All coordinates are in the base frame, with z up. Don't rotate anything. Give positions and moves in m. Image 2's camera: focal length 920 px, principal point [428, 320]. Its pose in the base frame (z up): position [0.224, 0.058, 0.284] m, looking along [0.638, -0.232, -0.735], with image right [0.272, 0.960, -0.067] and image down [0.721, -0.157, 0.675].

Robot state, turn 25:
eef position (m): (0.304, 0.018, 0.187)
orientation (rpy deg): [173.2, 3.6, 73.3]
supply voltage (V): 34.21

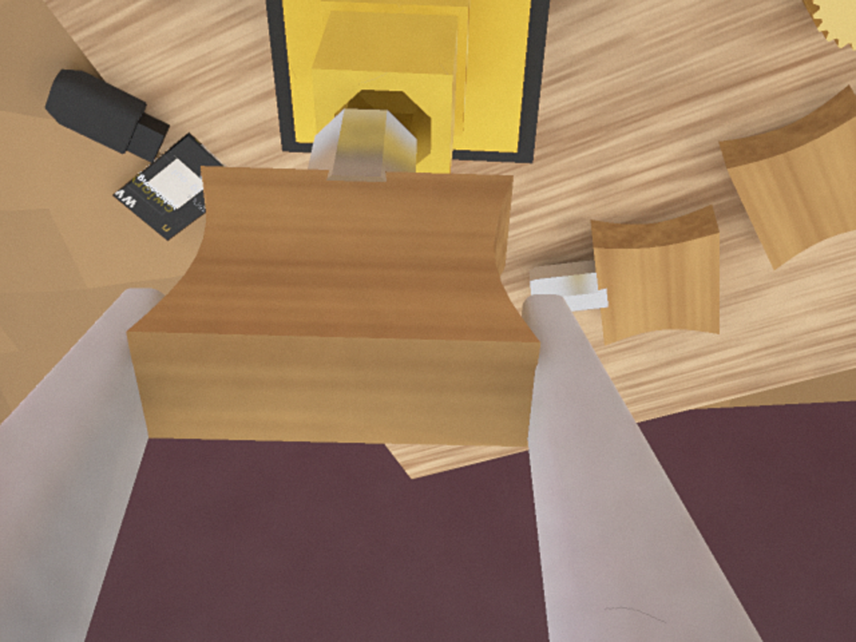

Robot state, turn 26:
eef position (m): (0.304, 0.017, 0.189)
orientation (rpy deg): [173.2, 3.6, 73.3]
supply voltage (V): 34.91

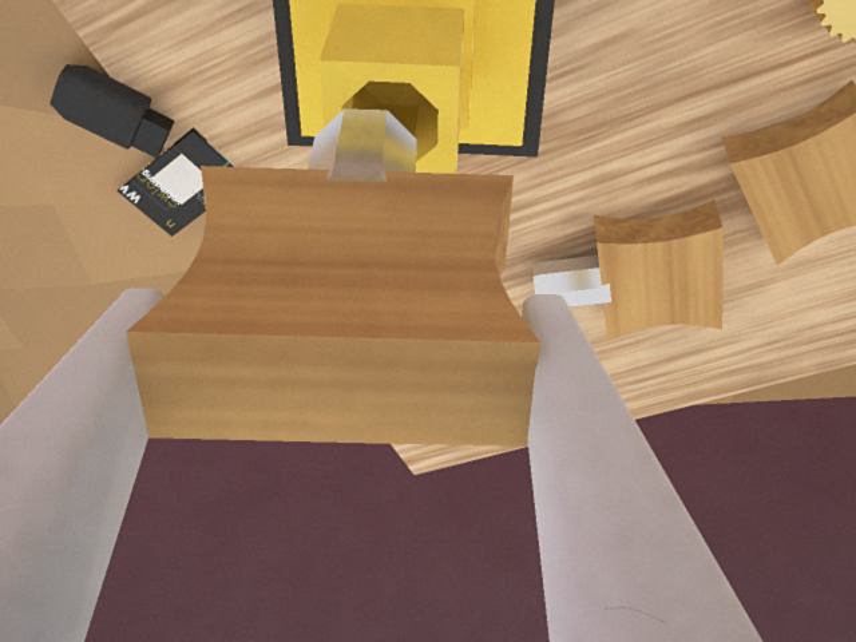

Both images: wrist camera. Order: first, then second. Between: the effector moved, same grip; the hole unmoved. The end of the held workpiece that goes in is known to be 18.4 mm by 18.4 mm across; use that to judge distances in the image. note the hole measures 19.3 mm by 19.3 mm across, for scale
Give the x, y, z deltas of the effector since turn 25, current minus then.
(0.000, -0.001, 0.002)
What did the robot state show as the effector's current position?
(0.304, 0.017, 0.189)
